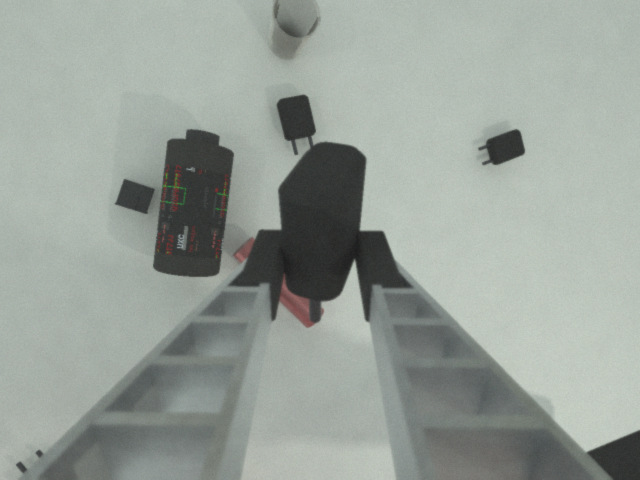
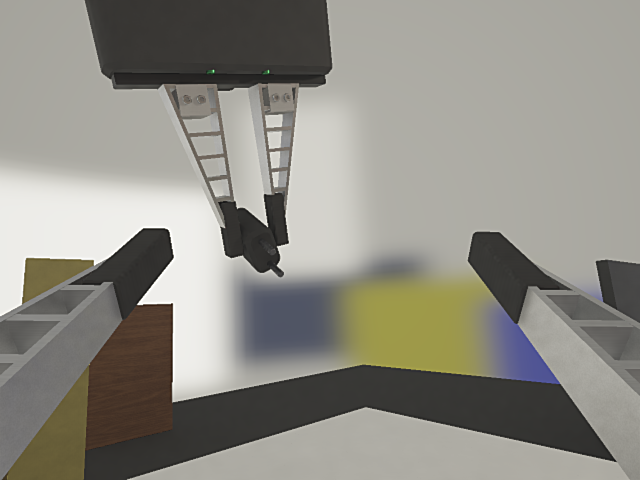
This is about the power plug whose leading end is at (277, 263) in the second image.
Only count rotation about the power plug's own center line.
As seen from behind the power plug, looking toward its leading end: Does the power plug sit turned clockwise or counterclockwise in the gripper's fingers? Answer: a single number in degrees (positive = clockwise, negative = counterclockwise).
18
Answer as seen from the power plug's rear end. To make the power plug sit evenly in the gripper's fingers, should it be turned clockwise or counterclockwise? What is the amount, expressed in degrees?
Counterclockwise, 18°
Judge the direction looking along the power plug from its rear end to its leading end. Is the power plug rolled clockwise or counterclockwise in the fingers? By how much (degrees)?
Clockwise, 18°
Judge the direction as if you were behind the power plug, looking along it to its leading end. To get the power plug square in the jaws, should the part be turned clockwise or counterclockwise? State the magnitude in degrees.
Counterclockwise, 18°
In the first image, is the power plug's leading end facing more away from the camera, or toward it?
Away
